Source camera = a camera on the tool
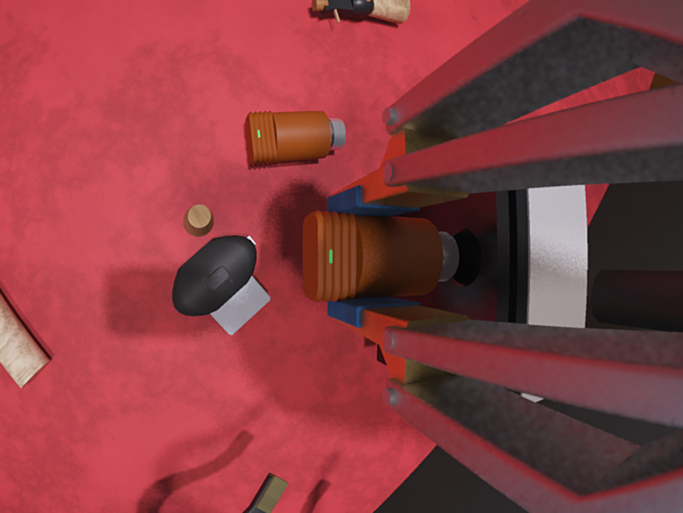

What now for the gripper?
It's lined up and straight, so slide it straight in.
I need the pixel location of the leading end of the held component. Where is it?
[444, 256]
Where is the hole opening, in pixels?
[461, 257]
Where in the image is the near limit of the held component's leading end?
[459, 256]
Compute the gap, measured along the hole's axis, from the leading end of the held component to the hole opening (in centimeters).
0.9 cm
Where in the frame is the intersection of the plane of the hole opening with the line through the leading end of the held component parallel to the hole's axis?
[461, 256]
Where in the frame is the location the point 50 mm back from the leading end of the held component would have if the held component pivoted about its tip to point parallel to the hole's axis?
[330, 256]
